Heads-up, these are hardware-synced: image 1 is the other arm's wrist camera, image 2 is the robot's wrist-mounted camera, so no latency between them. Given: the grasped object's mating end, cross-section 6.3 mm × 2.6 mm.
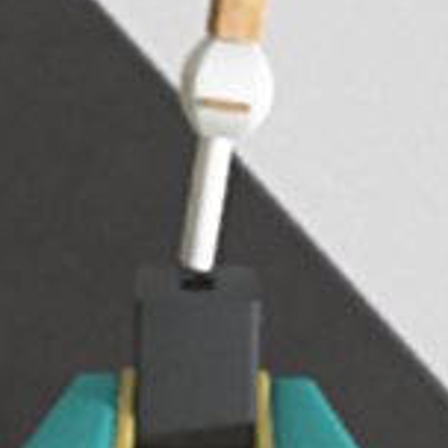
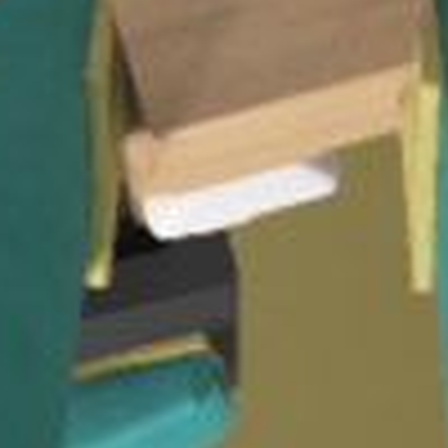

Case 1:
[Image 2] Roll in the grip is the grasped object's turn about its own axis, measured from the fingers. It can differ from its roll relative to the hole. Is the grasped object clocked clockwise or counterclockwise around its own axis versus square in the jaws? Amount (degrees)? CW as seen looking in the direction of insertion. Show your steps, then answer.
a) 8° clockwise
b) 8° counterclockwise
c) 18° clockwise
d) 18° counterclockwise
Across its tip, its midline runs from x=179, y=222 to x=257, y=200
Square in the fingers, that would run from x=178, y=209 to x=259, y=212
So it's rolled about 18° counterclockwise
Answer: d
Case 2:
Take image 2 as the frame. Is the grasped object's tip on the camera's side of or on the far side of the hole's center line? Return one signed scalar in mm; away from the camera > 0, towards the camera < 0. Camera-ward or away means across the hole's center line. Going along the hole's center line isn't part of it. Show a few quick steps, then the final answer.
Image 2: tip at x=218, y=211, hole at x=128, y=235
Image 1: tip at x=195, y=263, hole at x=196, y=282
Let g be the gap along the axis, d the offset away from image 2's camera, and s the offset to the right in image 2
s ≈ 7.1 mm
In image 2 it looks 1.0 mm out along the axis: 0.31 g + 0.95 d - 0.05 s = 1.0
In image 1 it looks 1.9 mm out along the axis: 0.98 g + 0.03 d + 0.21 s = 1.9
Solving: g = 0.4 mm, d = 1.3 mm
Answer: 1.3
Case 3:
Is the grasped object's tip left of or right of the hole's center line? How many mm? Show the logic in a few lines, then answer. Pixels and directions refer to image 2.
Tip at x=218, y=211, hole at x=128, y=235
Gap along the axis ≈ 0.4 mm
Pushed straight in, it lands at x=218, y=212
Its miss has a component of 91.8 px right
Scale that way ≈ 12.98 px/mm
Offset = 91.8 / 12.98 = 7.1 mm
Answer: 7.1 mm right
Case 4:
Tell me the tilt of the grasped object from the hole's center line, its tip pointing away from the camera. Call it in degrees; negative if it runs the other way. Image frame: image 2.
7
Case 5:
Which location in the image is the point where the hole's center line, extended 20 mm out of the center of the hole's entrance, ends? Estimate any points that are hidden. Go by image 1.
x=201, y=69
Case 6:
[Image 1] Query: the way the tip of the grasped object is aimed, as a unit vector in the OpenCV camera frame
[-0.16, 0.97, 0.19]
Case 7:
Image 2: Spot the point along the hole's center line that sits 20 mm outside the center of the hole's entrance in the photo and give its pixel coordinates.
x=117, y=146
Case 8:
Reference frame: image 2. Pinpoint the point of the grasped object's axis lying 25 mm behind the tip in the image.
x=241, y=137
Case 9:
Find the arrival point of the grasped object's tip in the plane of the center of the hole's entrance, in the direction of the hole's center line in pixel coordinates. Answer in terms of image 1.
x=195, y=266
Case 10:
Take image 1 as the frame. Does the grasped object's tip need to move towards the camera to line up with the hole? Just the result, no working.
Yes
